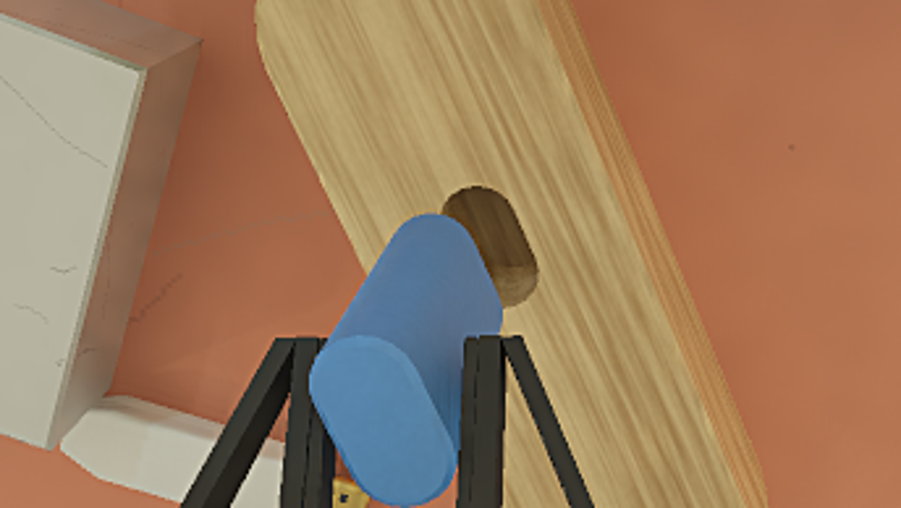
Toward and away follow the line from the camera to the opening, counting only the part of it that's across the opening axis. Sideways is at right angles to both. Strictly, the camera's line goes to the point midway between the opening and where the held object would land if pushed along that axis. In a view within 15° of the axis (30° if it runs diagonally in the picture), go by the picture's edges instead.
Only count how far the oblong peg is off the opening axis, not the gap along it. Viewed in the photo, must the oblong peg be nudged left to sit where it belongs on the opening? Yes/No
No
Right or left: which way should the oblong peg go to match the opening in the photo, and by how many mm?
Right, 2.5 mm
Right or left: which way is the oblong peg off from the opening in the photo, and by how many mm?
Left, 2.5 mm
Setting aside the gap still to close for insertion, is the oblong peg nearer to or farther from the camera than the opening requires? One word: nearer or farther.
nearer
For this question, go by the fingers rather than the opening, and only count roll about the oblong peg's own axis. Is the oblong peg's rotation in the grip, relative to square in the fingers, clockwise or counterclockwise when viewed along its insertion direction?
Counterclockwise
